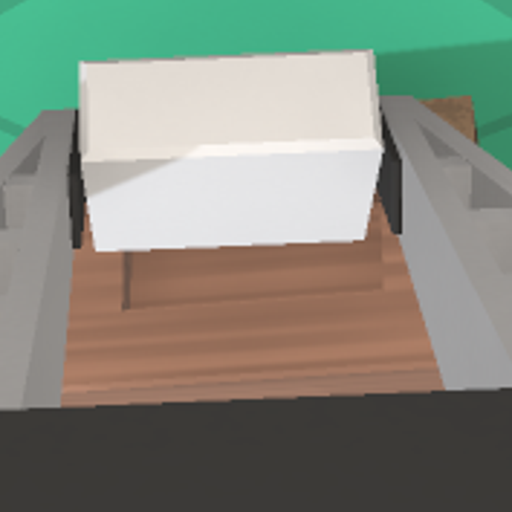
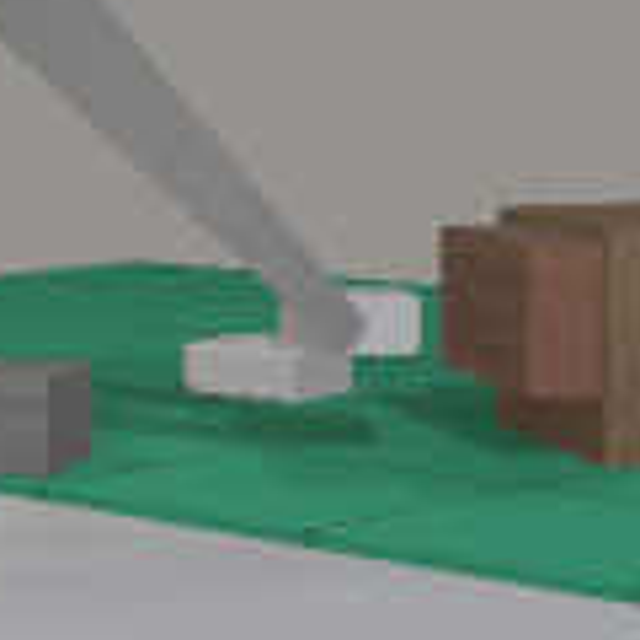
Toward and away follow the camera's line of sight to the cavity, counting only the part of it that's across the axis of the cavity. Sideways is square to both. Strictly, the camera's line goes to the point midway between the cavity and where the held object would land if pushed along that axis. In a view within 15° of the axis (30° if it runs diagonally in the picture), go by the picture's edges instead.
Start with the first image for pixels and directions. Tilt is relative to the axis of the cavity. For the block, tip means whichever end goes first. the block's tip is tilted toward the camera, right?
no

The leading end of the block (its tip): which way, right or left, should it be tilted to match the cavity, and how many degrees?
Right, 11°

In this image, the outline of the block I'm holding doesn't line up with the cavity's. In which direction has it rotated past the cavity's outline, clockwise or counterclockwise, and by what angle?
Counterclockwise, 3°.

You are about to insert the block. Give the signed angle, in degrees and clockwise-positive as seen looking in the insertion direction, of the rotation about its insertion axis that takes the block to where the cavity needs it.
+3°
